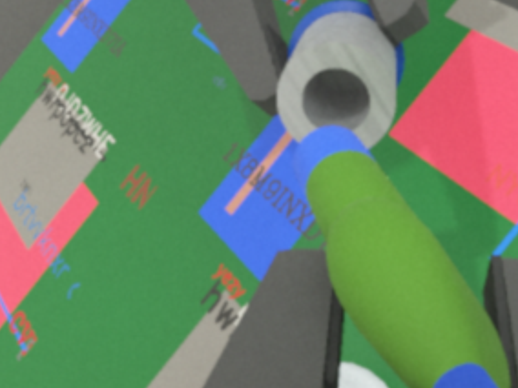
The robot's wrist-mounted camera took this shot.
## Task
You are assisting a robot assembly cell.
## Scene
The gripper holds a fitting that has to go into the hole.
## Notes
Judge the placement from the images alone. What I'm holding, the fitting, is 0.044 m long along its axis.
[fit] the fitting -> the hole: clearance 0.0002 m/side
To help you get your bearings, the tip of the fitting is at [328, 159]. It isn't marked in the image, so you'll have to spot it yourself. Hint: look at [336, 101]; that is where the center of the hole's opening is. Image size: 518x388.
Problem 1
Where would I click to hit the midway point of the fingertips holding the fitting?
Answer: [416, 269]
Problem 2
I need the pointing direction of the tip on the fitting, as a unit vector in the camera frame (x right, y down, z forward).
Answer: [-0.27, -0.45, 0.85]
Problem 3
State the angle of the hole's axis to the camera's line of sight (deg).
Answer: 19 deg
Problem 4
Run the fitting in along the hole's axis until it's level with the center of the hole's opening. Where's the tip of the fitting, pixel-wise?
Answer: [335, 126]
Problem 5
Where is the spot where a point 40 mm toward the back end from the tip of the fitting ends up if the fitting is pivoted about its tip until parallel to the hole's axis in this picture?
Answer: [281, 370]
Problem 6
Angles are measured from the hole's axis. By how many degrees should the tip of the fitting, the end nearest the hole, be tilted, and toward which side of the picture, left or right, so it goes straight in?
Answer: 18° to the right
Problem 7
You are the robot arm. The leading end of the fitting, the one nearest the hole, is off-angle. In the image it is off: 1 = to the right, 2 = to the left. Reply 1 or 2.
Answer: 2
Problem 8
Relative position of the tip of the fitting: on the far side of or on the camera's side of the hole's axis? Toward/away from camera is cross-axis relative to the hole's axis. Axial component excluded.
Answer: Far side
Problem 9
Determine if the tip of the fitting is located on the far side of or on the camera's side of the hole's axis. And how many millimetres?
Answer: Far side, 3.7 mm
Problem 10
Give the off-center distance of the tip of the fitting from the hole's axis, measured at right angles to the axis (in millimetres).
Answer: 3.8 mm
